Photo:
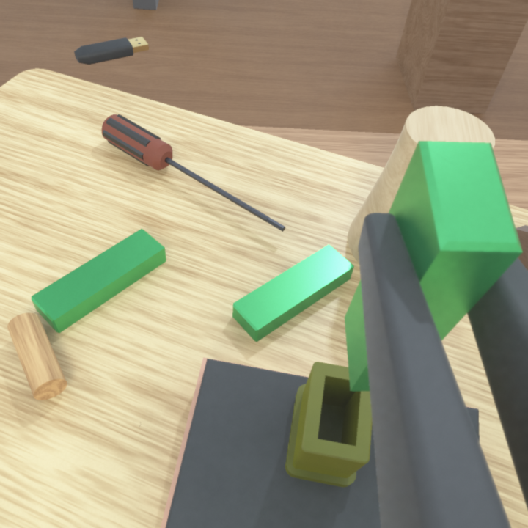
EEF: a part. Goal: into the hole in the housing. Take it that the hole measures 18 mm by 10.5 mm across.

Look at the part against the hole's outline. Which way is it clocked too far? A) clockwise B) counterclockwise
B
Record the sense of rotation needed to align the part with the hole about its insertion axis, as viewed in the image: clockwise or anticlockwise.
clockwise
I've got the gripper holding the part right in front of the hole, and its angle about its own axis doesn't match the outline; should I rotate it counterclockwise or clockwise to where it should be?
Rotate it 10.1° clockwise.
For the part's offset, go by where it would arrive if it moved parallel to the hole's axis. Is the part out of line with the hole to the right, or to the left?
right
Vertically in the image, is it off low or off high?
High
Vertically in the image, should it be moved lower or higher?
Lower
